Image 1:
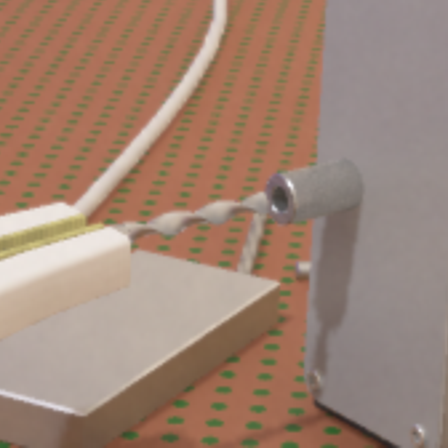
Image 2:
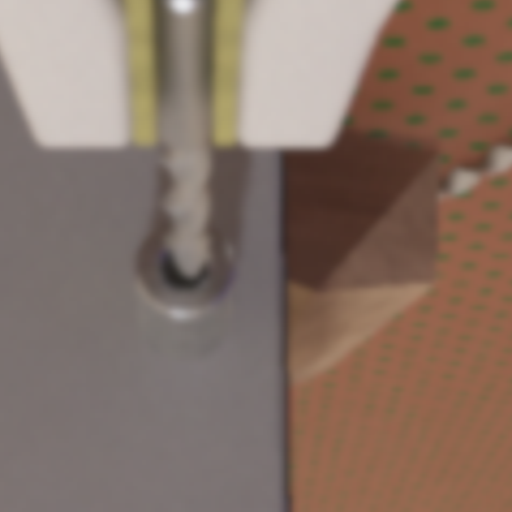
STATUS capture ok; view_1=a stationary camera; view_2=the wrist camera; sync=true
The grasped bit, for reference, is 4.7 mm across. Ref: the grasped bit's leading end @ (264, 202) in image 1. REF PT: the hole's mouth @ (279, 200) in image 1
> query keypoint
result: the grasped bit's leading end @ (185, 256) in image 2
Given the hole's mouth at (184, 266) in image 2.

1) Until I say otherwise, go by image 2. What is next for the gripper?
It's lined up and straight, so push it straight in.
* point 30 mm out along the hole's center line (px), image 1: (161, 227)
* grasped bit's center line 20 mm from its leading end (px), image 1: (186, 220)
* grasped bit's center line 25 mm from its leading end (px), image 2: (185, 169)
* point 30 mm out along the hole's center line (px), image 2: (184, 163)
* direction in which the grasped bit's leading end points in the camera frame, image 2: [0.00, 0.42, 0.91]
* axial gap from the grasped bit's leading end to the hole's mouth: 3.8 mm
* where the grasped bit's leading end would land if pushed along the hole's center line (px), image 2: (185, 267)
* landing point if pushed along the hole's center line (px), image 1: (279, 199)
